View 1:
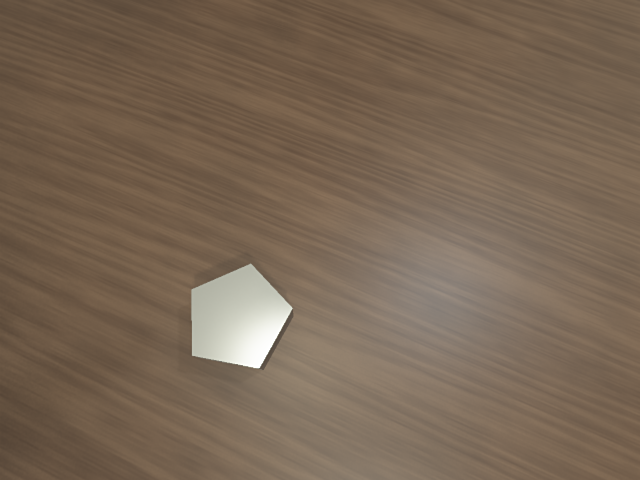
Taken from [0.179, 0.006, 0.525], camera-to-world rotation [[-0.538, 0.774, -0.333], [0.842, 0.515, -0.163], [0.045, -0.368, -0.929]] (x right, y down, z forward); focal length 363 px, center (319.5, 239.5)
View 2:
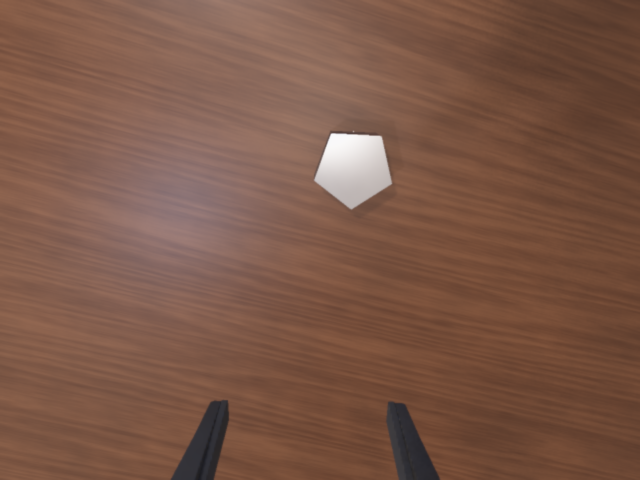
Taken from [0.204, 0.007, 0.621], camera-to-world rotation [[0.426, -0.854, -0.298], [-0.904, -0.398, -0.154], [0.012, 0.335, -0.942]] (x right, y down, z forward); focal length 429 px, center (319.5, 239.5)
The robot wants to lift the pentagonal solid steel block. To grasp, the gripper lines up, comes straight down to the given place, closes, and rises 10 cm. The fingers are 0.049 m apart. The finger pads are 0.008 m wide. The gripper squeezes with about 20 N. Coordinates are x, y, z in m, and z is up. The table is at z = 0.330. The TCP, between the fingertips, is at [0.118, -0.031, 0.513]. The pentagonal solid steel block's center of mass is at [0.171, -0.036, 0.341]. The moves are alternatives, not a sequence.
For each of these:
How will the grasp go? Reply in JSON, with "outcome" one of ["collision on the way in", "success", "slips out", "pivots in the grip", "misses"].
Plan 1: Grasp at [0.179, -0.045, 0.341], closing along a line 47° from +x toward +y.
{"outcome": "success"}
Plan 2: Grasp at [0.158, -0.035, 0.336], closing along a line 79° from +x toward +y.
{"outcome": "success"}
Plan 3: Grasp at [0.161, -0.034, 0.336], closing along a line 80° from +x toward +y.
{"outcome": "success"}
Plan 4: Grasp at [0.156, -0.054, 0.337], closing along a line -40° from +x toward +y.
{"outcome": "slips out"}
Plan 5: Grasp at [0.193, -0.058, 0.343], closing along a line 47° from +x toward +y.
{"outcome": "misses"}
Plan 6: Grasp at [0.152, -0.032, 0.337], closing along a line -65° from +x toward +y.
{"outcome": "collision on the way in"}
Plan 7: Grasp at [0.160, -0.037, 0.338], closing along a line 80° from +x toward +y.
{"outcome": "success"}
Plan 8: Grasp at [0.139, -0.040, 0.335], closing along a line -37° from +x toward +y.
{"outcome": "collision on the way in"}
